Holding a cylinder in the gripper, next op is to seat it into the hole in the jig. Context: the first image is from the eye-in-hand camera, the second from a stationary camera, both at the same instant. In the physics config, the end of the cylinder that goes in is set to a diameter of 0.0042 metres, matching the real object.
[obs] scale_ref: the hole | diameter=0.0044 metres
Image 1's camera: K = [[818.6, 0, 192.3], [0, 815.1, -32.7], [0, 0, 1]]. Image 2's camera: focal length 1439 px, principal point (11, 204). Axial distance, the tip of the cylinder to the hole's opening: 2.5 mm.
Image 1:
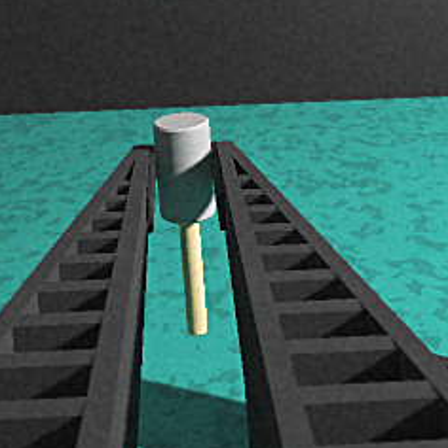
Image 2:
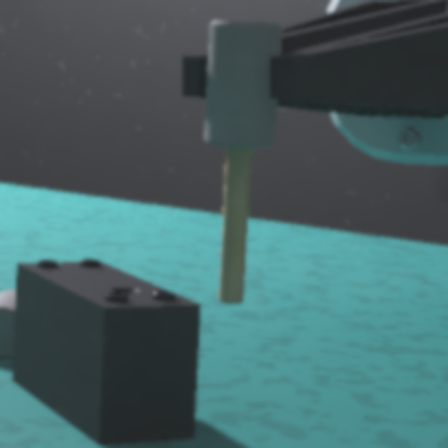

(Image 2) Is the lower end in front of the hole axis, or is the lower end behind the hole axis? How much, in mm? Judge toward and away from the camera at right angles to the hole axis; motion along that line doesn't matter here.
In front, 19.5 mm
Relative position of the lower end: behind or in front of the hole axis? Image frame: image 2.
In front
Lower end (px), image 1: (197, 331)
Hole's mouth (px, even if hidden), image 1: (325, 355)
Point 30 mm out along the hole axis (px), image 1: (316, 214)
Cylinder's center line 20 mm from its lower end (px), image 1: (190, 241)
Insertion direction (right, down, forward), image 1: [0.08, 0.99, 0.12]
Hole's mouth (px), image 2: (125, 289)
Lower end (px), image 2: (231, 302)
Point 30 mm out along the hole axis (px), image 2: (132, 124)
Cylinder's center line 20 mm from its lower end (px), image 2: (237, 182)
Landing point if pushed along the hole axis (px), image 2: (230, 317)
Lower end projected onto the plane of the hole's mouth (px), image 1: (198, 342)
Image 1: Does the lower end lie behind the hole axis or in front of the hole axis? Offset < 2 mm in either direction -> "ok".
Behind
